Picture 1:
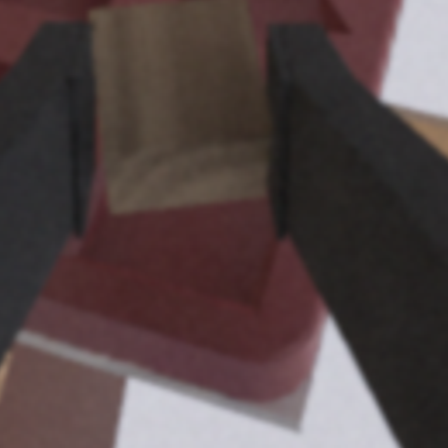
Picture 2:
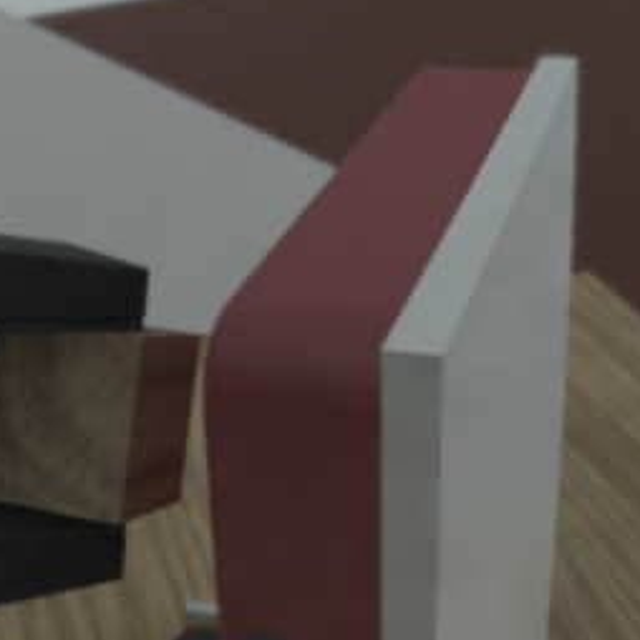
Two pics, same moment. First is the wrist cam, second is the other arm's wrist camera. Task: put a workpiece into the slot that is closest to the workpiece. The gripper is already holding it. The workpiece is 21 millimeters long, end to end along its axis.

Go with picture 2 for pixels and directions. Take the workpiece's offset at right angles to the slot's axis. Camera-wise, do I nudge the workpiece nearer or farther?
nearer

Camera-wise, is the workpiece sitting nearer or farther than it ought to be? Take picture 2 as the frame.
farther

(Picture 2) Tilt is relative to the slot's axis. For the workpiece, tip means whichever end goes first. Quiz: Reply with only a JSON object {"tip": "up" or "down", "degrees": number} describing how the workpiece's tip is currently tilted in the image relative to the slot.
{"tip": "down", "degrees": 2}

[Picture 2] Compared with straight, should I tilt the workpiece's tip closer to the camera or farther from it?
Closer to the camera.

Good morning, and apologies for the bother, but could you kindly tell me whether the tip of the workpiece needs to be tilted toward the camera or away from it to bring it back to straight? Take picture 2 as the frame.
Toward

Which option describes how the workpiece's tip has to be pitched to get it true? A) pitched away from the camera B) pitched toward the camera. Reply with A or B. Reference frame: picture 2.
B
